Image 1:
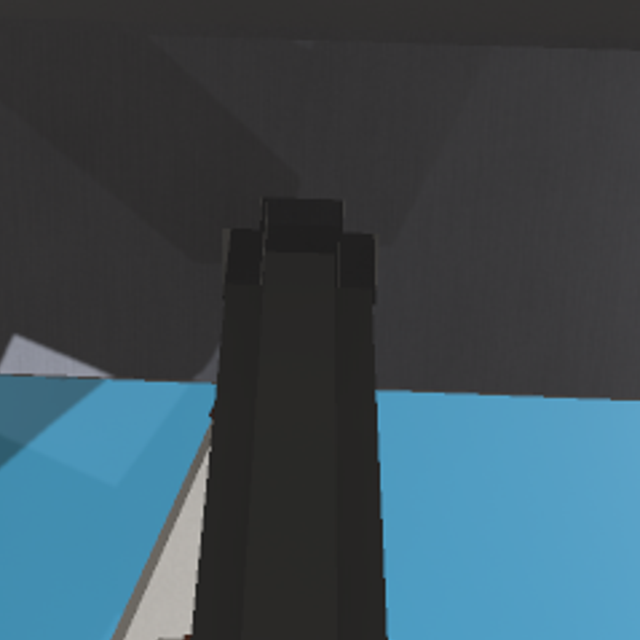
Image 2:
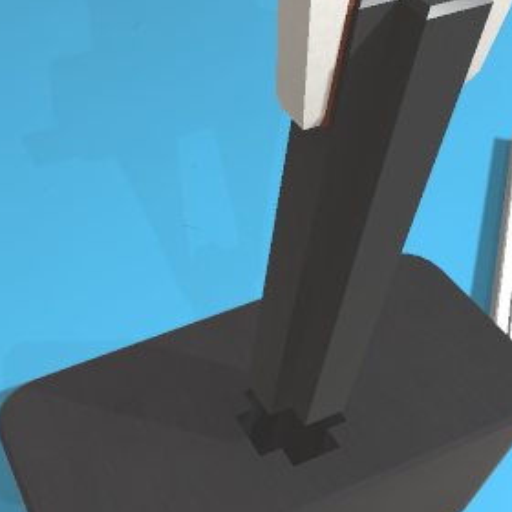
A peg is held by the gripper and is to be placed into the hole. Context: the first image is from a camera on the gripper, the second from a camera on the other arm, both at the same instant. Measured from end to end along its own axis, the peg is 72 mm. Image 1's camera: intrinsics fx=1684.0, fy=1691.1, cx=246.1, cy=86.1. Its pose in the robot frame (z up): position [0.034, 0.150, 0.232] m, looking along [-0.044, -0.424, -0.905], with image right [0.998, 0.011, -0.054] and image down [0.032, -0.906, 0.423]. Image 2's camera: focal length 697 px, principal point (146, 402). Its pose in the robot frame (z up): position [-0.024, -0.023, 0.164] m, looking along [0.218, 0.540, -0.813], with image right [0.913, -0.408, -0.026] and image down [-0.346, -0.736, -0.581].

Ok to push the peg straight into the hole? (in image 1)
Yes. It's lined up and straight, so push it straight in.

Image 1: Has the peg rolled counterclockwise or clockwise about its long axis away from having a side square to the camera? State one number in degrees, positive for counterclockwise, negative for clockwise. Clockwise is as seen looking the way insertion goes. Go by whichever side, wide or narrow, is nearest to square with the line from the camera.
0
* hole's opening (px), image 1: (300, 266)
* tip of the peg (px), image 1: (298, 311)
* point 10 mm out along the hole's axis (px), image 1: (298, 309)
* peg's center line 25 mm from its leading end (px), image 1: (294, 438)
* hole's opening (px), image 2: (290, 418)
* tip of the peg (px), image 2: (298, 385)
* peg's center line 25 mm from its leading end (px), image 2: (323, 290)
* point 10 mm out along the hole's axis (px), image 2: (298, 388)
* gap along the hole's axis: 0.0107 m
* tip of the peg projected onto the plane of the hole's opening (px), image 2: (290, 417)
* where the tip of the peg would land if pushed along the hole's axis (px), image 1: (300, 265)

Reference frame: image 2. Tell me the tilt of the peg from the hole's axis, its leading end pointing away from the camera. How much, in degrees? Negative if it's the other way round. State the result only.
0
